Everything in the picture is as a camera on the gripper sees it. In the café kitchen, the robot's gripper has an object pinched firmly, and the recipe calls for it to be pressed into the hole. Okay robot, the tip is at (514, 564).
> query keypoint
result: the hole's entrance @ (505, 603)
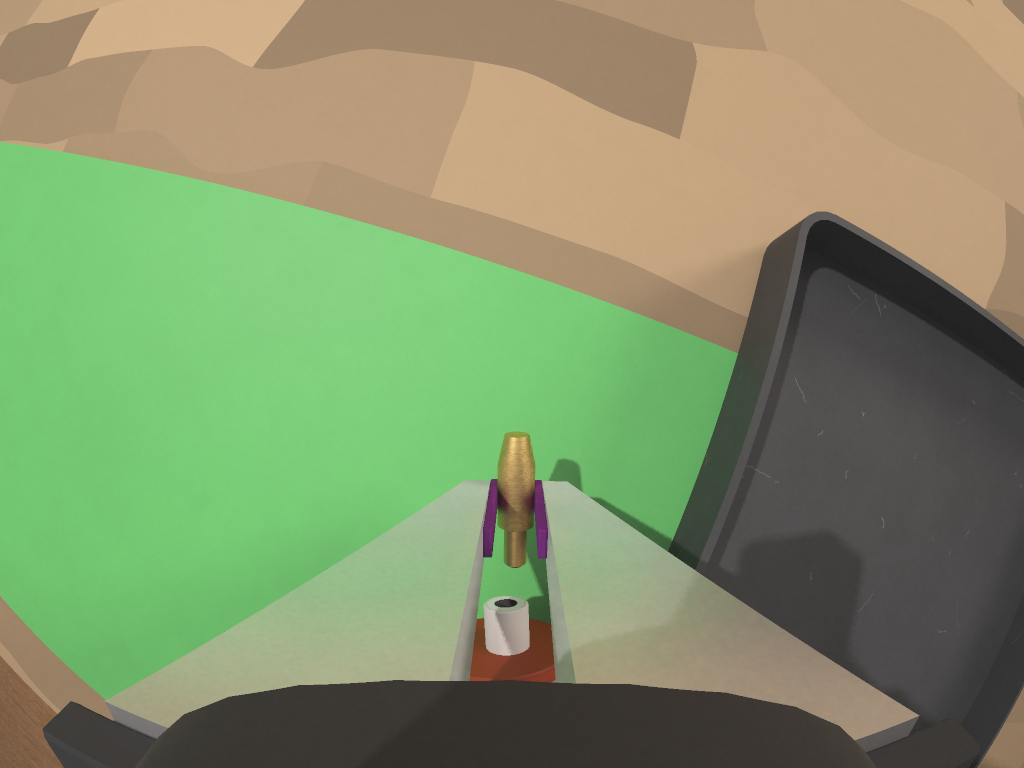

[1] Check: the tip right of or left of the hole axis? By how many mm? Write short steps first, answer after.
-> Tip at (514, 564), hole at (505, 603)
Gap along the axis ≈ 10.0 mm
Pushed straight in, it lands at (516, 601)
Its miss has a component of 10.5 px right
Scale that way ≈ 4.06 px/mm
Offset = 10.5 / 4.06 = 2.6 mm
So: 2.6 mm right
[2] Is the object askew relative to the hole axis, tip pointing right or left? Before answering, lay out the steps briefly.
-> Tip at (514, 564)
30 mm back along its center line: (516, 447)
If it were straight, that would be at (510, 442)
The difference has a component of 5.9 px right
At about 4.34 px/mm, that's 5.9 / 4.34 = 1.4 mm
Its rear end leans asin(1.4 / 30) = 3° that way, so its tip points left
So: left
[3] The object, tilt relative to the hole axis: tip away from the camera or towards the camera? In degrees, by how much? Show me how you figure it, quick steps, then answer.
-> If it were straight, the object would be seen about 72° from end-on
It's seen about 61° from end-on
Its rear end leans 72 - 61 = 11° towards the camera, so its tip points away from the camera
So: 11° away
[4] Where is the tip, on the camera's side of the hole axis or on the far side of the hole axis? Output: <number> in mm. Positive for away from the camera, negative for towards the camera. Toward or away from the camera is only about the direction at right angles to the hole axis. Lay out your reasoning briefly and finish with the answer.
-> Tip at (514, 564), hole at (505, 603)
Gap along the axis ≈ 10.0 mm
Pushed straight in, it lands at (516, 601)
Its miss has a component of 1.7 px away from the camera
Scale that way ≈ 1.51 px/mm
Offset = 1.7 / 1.51 = 1.1 mm
So: +1.1
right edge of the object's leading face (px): (522, 564)
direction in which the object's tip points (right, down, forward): [-0.01, 0.99, 0.14]
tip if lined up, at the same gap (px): (504, 566)
